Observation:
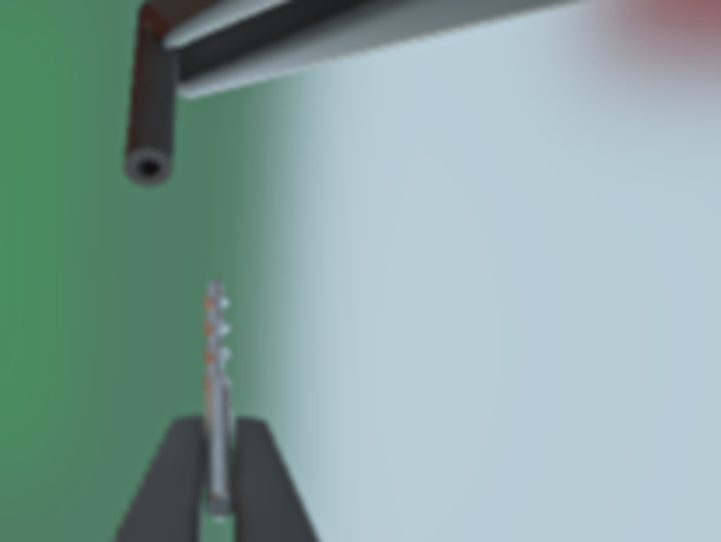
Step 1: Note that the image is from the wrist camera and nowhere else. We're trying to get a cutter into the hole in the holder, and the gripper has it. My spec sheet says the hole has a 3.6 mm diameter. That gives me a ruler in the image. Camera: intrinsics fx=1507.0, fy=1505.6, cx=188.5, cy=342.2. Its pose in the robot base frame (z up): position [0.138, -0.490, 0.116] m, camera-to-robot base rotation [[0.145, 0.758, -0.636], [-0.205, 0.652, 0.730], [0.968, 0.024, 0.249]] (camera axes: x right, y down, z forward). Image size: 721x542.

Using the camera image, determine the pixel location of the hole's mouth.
(148,168)

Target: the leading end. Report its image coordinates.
(216,288)

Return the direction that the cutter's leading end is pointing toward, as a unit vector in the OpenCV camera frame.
[0.01, -0.44, 0.90]

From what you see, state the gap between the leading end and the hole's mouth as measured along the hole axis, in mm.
23.2

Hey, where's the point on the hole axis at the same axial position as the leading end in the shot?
(139,282)

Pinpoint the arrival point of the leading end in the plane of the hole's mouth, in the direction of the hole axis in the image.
(219,173)

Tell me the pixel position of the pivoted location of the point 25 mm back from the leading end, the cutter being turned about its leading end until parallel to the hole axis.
(212,433)

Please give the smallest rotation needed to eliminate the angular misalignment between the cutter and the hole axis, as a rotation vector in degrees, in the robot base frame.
[4, -3, 21]

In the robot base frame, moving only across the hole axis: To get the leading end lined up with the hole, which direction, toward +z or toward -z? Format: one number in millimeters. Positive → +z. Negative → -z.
-10.1

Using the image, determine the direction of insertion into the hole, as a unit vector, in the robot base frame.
[-0.98, 0.00, 0.18]

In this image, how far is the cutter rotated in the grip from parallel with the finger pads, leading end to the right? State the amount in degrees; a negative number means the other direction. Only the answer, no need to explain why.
-1

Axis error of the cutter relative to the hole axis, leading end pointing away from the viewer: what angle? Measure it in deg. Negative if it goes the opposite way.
+22

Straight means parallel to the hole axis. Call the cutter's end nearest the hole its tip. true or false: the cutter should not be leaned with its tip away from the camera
true

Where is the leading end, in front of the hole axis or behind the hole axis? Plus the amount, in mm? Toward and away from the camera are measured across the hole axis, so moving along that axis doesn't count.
0.4 mm behind

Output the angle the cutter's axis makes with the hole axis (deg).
22
